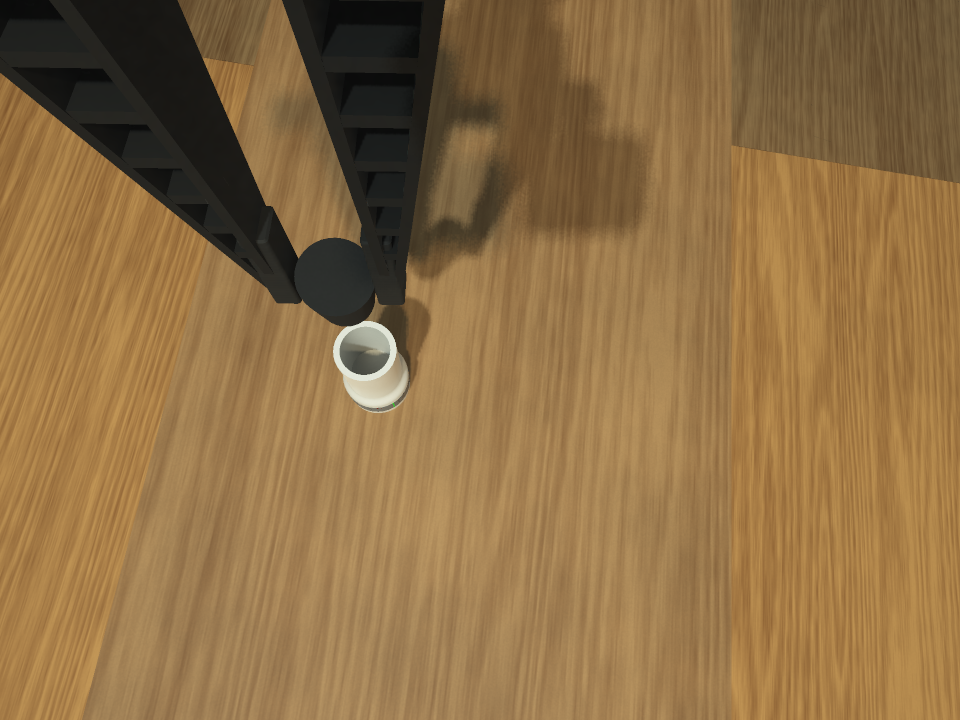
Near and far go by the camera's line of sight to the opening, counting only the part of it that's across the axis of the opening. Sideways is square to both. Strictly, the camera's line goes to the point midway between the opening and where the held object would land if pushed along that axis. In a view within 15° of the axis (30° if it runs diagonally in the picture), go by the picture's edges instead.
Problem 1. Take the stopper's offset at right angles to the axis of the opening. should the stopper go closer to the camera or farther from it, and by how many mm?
closer to the camera, 2.5 mm
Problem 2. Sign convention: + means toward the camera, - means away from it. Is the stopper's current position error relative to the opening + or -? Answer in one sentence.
The error is -.
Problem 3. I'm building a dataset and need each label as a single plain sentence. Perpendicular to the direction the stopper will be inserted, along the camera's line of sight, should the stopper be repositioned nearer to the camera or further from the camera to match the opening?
It should be repositioned nearer to the camera.
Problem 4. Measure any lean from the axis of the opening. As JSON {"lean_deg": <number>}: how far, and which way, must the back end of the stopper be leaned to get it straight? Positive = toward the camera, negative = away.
{"lean_deg": -12.3}
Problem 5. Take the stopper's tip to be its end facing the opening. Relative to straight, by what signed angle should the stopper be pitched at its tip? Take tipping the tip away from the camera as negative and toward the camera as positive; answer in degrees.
+12.3°
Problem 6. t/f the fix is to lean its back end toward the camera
false
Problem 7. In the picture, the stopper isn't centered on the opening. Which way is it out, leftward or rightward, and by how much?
Rightward, 1.1 mm
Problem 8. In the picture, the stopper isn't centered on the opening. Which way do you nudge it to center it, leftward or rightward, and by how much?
Leftward, 1.1 mm
